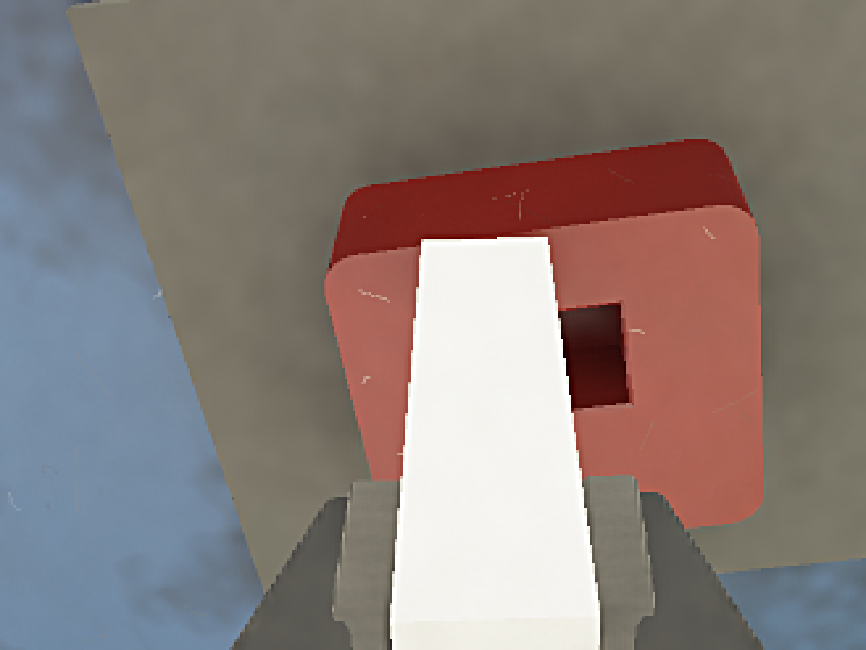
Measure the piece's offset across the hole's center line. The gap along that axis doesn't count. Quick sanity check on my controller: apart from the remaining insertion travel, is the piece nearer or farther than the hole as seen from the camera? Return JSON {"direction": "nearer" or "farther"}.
{"direction": "nearer"}

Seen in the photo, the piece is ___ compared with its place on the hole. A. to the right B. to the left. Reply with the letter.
B

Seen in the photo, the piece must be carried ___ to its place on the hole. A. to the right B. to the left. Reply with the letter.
A

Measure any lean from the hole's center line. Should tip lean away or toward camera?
toward

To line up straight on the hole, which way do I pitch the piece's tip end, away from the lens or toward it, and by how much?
Toward the lens, 3°

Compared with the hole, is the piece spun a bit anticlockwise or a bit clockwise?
clockwise

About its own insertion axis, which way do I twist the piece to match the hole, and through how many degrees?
Counterclockwise, through 7 degrees.

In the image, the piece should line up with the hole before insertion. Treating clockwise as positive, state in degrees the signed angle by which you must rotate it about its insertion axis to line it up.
-7°
